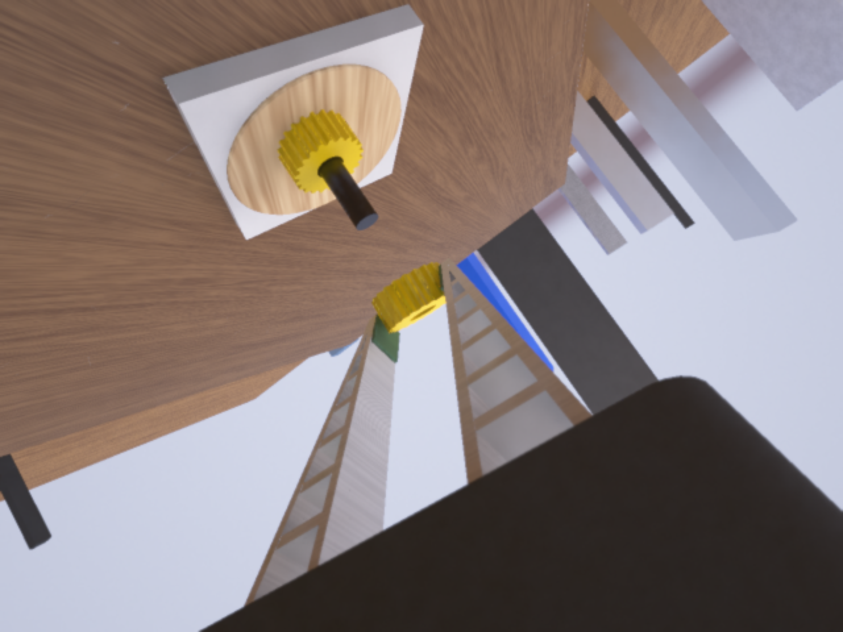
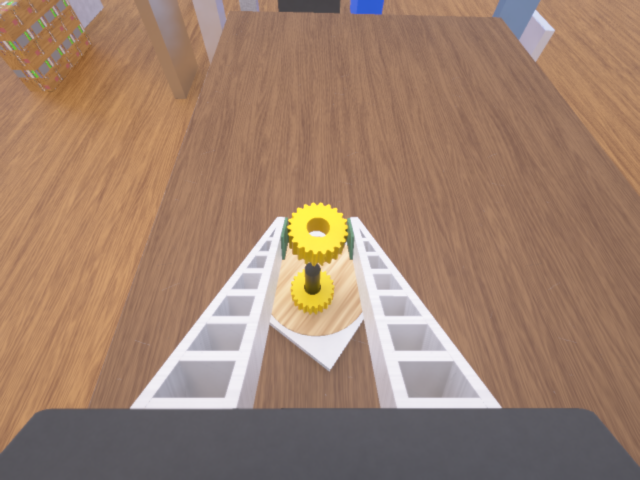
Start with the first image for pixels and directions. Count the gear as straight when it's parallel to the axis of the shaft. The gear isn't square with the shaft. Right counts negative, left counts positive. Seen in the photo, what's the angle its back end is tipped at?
3°

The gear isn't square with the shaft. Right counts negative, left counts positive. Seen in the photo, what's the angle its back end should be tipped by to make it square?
-3°

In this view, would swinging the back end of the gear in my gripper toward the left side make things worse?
Yes

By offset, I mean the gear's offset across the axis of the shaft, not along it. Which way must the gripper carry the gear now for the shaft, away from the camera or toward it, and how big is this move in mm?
Toward the camera, 4 mm.

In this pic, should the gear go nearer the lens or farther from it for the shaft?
Nearer

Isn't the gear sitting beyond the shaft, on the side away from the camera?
Yes

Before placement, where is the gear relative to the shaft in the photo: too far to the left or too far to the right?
It's too far to the left.

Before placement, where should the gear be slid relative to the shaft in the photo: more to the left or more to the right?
It should be slid more to the right.

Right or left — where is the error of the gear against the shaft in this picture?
Left
